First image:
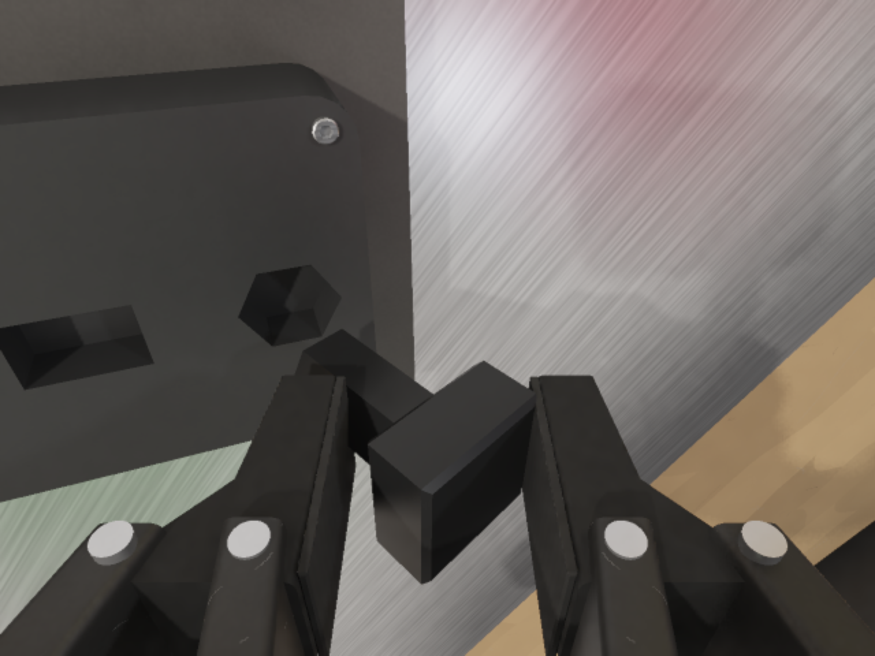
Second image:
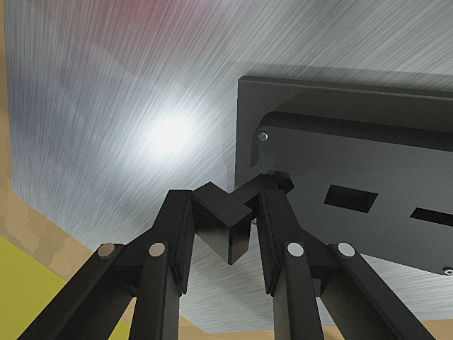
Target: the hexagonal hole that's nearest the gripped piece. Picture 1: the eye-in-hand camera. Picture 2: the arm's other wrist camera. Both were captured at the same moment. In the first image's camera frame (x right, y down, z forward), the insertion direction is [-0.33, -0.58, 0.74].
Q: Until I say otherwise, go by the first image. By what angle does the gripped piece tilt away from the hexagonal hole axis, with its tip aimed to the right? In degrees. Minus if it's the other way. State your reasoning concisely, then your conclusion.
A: Tip at (324, 367)
30 mm back along its center line: (443, 462)
If it were straight, that would be at (363, 499)
The difference has a component of 89.0 px to the right
At about 6.74 px/mm, that's 89.0 / 6.74 = 13.2 mm
Its rear end leans asin(13.2 / 30) = 26° that way, so its tip points to the left
So: -26
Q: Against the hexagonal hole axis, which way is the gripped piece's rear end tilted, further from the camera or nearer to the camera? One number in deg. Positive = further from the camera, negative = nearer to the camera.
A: 4
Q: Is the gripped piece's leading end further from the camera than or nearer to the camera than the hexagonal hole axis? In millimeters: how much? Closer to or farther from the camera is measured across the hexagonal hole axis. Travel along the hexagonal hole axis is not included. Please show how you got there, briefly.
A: The first image: tip at (324, 367), hexagonal hole at (291, 307)
The second image: tip at (267, 188), hexagonal hole at (276, 183)
Let g be the gap along the axis, d the offset away from the first image's camera, and s the offset to the right in the first image
s ≈ 2.8 mm
In the first image it looks 12.1 mm out along the axis: 0.57 g + 0.82 d - 0.02 s = 12.1
In the second image it looks 3.3 mm out along the axis: 0.62 g - 0.78 d + 0.11 s = 3.3
Solving: g = 12.5 mm, d = 6.1 mm
So: 6.1 mm further
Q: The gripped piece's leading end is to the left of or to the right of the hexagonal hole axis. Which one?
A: right
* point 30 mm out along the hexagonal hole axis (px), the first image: (320, 416)
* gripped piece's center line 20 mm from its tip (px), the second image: (240, 207)
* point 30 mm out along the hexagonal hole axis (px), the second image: (266, 223)
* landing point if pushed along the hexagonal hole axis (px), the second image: (271, 173)
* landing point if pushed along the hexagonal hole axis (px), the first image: (312, 327)
